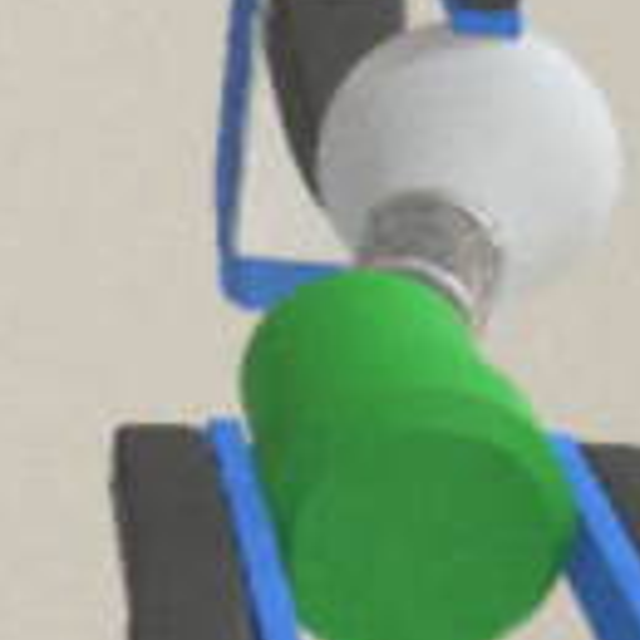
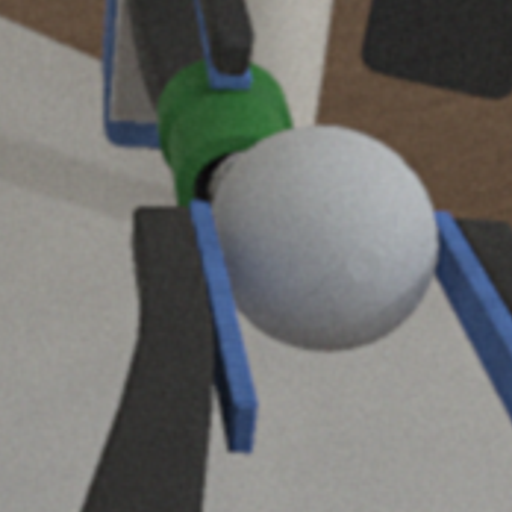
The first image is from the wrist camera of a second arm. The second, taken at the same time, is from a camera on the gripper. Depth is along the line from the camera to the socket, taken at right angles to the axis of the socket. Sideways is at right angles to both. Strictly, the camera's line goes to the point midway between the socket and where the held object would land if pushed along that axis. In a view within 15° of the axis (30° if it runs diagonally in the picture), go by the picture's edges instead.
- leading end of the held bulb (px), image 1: (404, 325)
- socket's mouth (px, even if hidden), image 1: (357, 378)
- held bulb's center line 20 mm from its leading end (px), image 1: (450, 203)
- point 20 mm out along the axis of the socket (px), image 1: (314, 270)
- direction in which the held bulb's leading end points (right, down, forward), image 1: [-0.39, 0.43, -0.82]
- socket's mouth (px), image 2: (236, 189)
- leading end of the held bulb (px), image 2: (249, 192)
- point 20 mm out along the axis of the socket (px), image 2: (252, 271)
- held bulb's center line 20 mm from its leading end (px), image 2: (299, 224)
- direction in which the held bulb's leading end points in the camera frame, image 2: [-0.13, -0.06, 0.99]
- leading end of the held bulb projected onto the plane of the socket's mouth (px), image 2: (242, 157)
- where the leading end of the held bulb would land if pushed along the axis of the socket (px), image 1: (428, 377)
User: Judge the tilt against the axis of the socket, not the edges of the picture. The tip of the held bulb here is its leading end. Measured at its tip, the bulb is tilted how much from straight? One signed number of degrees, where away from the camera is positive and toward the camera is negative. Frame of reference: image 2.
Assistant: +18.8°
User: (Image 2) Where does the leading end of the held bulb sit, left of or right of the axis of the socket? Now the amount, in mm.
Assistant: right, 2 mm
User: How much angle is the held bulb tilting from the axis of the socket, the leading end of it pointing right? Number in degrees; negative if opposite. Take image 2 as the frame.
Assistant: -14.7
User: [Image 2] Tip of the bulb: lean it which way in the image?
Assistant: Right
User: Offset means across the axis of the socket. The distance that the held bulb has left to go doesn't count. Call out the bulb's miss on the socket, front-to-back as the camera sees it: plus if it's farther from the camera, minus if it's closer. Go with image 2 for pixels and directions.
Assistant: -5 mm
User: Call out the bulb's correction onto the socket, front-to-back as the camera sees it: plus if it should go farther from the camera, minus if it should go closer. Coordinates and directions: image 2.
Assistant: +5 mm
